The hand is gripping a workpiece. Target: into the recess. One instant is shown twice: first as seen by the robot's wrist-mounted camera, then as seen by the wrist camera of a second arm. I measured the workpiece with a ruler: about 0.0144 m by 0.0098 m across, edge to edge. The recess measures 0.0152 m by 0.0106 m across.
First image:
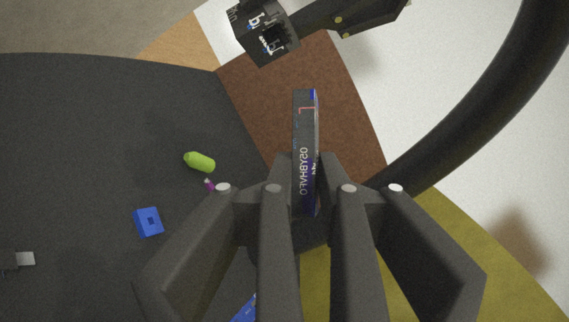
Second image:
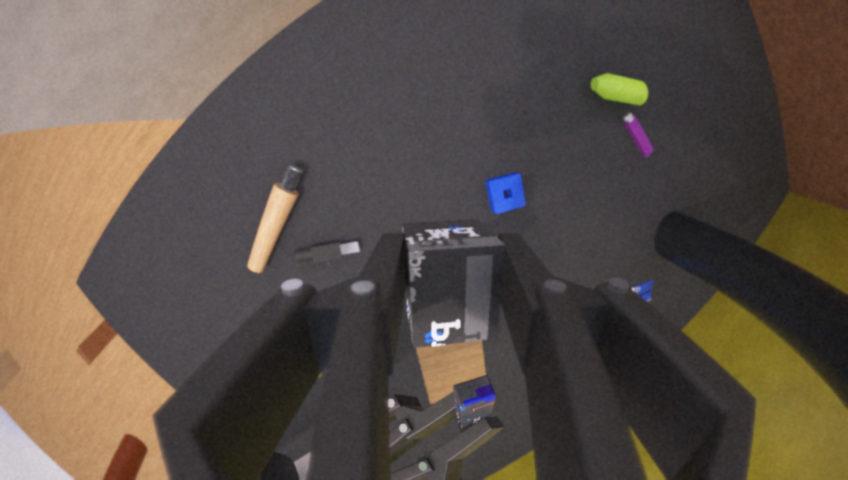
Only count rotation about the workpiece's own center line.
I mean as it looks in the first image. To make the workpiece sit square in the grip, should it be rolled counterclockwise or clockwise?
Clockwise
